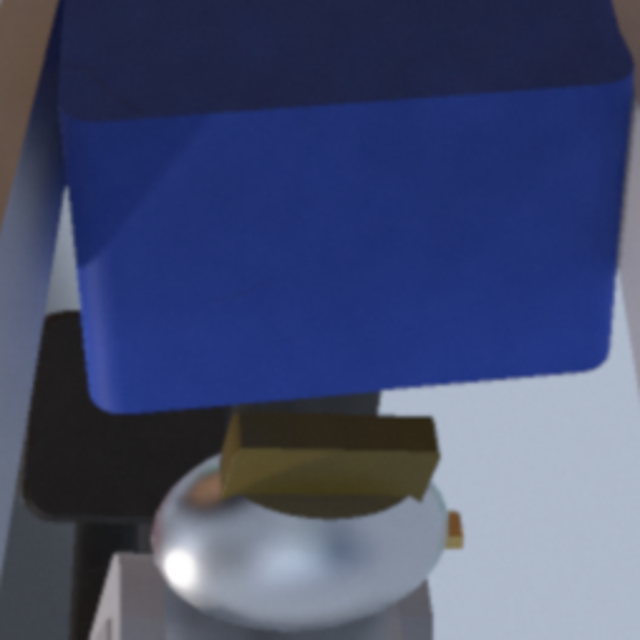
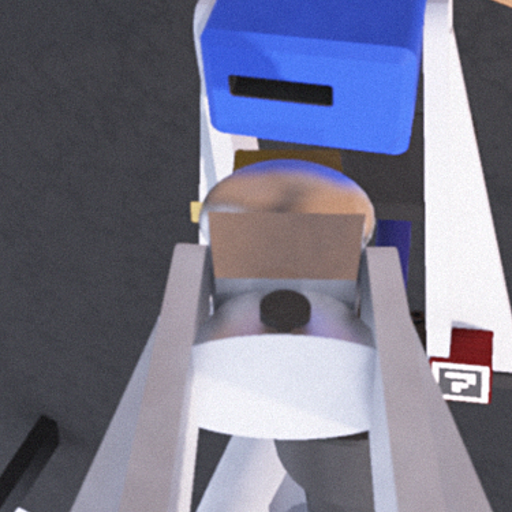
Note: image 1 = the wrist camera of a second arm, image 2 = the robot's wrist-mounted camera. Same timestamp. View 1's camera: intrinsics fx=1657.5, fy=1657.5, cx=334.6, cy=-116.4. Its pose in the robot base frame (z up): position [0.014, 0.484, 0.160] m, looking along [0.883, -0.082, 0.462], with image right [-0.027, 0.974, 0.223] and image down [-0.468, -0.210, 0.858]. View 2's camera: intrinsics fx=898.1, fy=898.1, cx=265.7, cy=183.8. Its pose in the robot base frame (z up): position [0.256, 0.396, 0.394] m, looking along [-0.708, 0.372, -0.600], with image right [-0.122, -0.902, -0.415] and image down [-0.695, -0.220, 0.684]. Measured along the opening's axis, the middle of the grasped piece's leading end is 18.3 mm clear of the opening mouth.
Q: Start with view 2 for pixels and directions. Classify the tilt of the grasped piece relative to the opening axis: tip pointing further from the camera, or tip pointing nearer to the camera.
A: further

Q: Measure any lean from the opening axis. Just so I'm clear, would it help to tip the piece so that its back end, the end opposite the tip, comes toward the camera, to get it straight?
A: No

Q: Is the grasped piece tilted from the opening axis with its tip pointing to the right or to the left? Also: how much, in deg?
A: 7.8° left

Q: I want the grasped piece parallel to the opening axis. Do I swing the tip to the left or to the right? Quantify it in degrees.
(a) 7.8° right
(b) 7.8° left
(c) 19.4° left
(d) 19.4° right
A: a

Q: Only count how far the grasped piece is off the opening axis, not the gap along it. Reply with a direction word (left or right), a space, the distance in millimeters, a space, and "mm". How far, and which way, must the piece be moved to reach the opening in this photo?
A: left 5 mm

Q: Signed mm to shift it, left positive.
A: 5 mm

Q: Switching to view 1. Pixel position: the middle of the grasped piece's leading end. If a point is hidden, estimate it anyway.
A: (339, 431)

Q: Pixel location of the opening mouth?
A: (389, 275)

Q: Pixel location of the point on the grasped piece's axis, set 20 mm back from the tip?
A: (300, 536)

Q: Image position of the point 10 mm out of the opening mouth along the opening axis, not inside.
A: (389, 355)

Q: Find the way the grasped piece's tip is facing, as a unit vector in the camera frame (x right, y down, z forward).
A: [0.20, -0.76, -0.62]

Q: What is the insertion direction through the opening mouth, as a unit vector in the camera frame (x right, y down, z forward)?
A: [-0.01, -0.88, -0.47]

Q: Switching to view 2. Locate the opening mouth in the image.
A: (280, 90)

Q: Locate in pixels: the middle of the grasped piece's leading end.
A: (287, 158)

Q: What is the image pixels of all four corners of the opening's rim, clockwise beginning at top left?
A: (228, 75), (332, 86), (332, 106), (230, 95)

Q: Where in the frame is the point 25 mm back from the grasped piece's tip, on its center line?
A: (286, 235)

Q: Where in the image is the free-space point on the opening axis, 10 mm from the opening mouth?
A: (270, 122)

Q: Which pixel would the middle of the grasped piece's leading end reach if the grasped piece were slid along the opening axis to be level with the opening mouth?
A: (304, 97)

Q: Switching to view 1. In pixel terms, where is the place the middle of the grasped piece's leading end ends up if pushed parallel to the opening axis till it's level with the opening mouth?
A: (336, 288)
